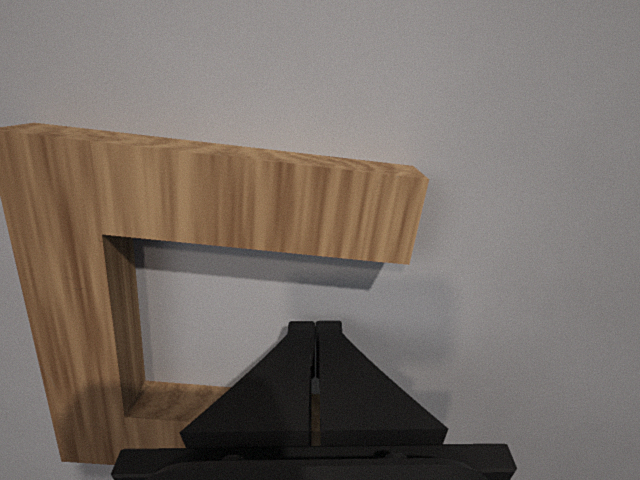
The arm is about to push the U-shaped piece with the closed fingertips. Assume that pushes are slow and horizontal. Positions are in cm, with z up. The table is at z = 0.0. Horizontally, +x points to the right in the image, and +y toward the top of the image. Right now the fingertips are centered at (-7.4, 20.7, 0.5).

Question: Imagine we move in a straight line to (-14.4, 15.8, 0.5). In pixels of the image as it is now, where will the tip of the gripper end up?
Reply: (138, 431)

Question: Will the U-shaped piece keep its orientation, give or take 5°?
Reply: No

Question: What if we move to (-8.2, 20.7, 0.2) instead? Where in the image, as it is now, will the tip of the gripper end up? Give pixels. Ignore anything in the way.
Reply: (292, 323)

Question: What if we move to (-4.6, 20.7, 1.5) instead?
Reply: (402, 346)

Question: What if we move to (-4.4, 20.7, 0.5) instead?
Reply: (402, 326)

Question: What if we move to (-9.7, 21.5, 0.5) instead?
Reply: (245, 308)

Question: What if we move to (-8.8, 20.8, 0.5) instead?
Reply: (274, 325)
